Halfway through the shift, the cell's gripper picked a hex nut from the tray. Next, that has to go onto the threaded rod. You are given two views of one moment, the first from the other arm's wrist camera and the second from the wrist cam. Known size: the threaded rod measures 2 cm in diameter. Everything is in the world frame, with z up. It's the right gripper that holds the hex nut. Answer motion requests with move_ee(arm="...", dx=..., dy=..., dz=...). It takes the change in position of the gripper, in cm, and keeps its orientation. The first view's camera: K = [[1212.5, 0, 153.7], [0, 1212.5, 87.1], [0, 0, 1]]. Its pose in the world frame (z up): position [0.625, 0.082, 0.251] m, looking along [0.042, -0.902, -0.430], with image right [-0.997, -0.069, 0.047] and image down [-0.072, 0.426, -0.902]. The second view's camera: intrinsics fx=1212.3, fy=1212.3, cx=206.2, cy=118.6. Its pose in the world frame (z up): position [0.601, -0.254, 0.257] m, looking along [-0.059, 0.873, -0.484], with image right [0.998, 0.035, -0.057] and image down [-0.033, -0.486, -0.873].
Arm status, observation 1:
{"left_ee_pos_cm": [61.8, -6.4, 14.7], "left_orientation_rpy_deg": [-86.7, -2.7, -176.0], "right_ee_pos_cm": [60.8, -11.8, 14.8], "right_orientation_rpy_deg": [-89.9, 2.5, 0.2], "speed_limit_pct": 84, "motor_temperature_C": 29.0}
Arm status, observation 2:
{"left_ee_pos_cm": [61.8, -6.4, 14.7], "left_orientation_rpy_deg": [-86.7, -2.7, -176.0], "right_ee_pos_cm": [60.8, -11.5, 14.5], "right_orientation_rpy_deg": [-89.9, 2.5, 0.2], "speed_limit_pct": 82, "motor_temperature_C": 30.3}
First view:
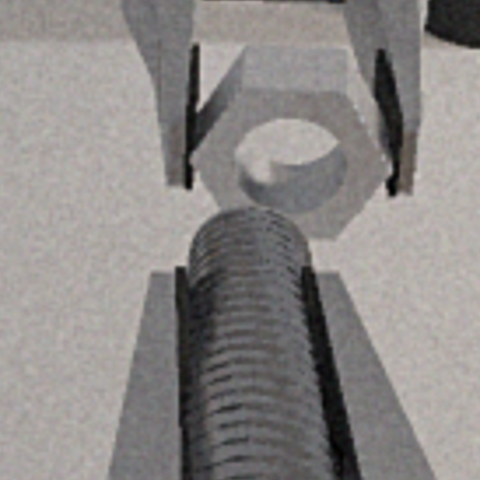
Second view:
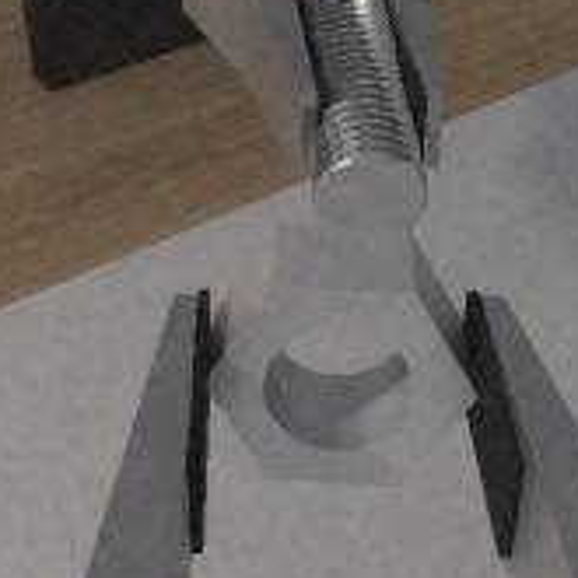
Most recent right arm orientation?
[-89.9, 2.5, 0.2]
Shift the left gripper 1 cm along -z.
move_ee(arm="left", dx=0.0, dy=0.0, dz=-1.0)
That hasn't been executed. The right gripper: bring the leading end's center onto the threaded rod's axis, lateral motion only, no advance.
move_ee(arm="right", dx=0.7, dy=0.0, dz=-0.3)
